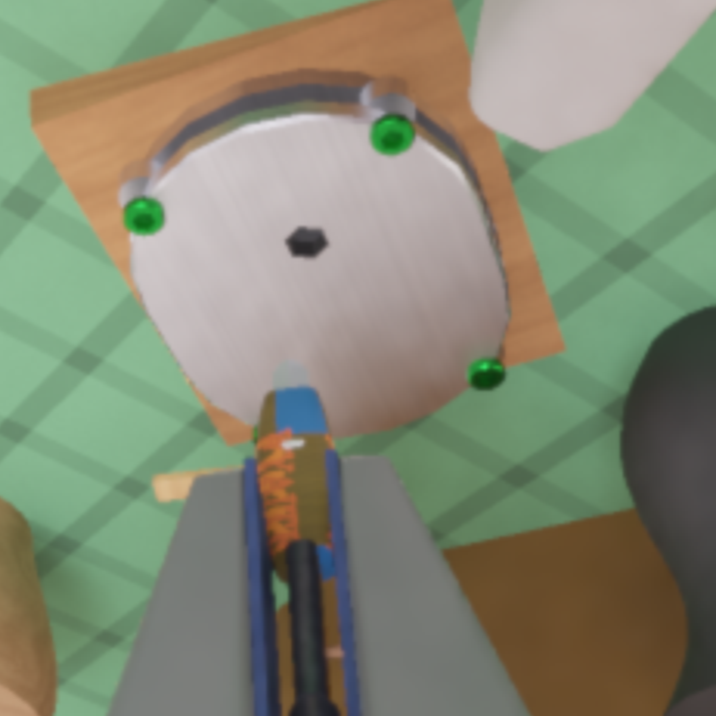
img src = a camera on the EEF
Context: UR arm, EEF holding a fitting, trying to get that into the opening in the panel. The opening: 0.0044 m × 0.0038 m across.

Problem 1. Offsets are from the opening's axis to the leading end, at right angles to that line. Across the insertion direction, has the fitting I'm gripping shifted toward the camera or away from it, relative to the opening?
It has shifted toward the camera.

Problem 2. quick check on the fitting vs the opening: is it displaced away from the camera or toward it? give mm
toward the camera, 2.3 mm

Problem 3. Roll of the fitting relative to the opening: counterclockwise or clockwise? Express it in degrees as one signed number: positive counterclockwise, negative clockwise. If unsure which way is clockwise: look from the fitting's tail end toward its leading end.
-14

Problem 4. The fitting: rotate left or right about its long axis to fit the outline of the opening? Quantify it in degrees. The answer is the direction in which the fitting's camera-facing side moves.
left, 14°
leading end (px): (290, 366)
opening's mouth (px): (307, 242)
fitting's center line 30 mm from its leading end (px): (309, 636)
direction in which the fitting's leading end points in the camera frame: [-0.04, -0.80, 0.60]
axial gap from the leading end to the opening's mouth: 18.9 mm
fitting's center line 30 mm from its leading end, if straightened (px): (309, 636)
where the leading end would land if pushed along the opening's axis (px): (280, 227)
